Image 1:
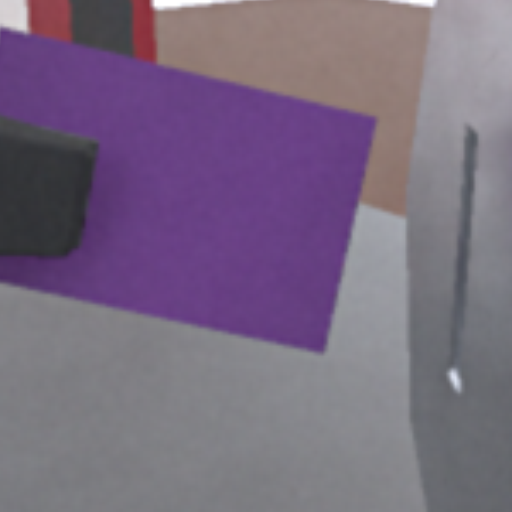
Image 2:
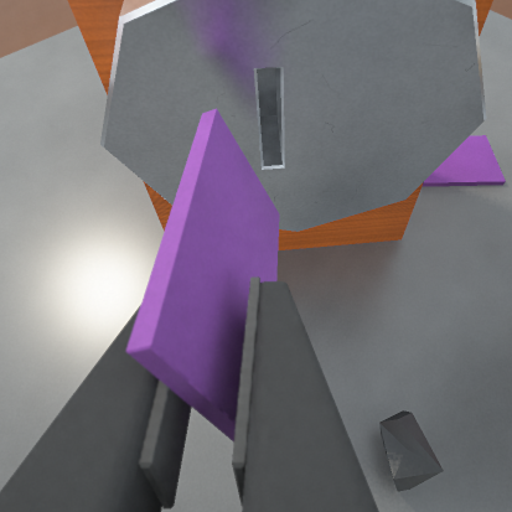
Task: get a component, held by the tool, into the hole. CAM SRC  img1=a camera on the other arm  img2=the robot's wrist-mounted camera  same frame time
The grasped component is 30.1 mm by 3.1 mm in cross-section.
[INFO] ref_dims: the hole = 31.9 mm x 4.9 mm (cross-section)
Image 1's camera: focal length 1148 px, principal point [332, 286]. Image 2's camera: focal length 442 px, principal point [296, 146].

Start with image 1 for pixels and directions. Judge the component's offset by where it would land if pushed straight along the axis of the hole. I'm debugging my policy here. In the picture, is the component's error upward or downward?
Upward
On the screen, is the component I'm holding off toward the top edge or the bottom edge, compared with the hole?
top
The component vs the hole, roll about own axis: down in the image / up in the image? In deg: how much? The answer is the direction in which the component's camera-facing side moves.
21.9° up
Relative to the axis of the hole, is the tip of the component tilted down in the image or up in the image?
down
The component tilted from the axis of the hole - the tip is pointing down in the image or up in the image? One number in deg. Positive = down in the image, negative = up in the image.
13.8
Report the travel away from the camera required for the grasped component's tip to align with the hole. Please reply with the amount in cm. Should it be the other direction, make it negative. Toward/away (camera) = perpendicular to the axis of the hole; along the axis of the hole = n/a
-0.6
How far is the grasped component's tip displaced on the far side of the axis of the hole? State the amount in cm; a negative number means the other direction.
0.6
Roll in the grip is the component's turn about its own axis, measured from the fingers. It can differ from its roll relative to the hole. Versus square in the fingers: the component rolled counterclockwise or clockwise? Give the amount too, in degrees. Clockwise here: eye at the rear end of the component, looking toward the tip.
21.9° counterclockwise
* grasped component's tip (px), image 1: [349, 236]
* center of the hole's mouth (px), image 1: [462, 260]
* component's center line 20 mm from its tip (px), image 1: [192, 199]
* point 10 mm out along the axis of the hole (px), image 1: [380, 262]
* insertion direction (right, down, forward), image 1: [0.99, -0.02, 0.12]
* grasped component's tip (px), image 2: [244, 167]
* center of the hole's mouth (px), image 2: [271, 124]
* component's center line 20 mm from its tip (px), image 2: [233, 241]
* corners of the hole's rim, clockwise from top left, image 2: [256, 70], [280, 69], [282, 166], [263, 168]
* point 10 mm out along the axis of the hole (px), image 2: [274, 157]
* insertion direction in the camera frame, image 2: [-0.10, -0.75, 0.65]
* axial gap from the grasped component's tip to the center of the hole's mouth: 1.3 cm
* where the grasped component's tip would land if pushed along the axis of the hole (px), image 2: [242, 123]
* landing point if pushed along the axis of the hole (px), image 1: [451, 234]
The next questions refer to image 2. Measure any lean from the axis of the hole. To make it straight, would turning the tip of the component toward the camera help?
Yes
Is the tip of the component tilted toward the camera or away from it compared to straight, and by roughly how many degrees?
Away from the camera, 12.5°
